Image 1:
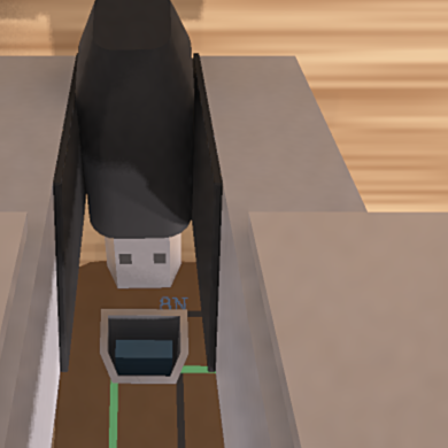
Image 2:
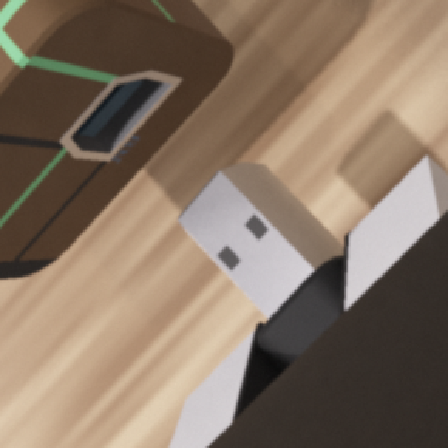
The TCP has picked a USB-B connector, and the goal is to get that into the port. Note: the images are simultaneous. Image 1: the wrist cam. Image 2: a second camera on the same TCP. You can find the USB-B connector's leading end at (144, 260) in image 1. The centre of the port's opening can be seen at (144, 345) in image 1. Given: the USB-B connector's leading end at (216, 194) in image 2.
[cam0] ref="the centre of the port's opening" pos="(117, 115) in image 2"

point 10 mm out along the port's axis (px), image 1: (145, 297)
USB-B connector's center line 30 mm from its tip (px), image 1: (134, 63)
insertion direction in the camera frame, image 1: [-0.01, 0.69, 0.73]
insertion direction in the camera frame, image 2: [-0.65, -0.74, 0.14]
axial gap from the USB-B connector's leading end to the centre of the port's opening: 9 mm
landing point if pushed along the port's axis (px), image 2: (150, 119)
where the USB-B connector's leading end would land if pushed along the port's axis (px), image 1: (142, 303)
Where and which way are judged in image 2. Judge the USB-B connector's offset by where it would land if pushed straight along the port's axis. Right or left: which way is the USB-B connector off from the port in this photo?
It's off to the right.
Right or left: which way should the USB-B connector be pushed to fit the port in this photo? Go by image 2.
It should be pushed to the left.
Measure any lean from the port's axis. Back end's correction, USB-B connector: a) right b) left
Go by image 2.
b
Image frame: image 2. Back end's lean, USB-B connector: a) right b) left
a
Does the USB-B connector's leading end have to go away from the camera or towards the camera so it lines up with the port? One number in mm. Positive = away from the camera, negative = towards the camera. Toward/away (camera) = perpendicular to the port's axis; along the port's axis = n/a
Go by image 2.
-5
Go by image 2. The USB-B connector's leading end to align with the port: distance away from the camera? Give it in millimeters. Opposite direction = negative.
-5
